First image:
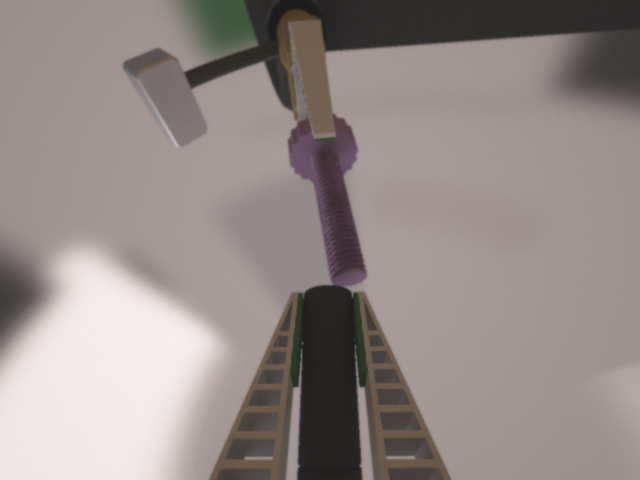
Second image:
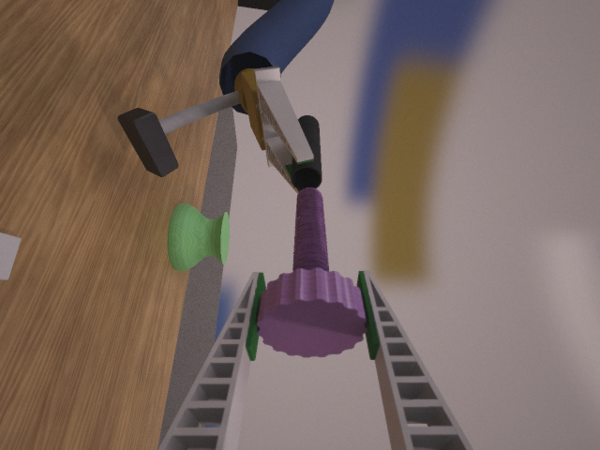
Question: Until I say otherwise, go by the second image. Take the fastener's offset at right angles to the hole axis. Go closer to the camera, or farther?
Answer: Closer.
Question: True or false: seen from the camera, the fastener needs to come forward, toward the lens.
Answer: True
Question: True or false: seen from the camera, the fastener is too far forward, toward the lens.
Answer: False
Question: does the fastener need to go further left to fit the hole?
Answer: yes
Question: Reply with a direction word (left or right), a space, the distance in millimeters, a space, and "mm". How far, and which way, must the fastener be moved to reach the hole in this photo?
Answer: left 2.5 mm
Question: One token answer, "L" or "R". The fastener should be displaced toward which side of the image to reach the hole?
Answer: L
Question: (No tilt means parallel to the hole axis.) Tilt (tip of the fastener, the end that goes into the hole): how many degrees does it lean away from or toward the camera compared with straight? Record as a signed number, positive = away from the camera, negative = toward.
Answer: 8°
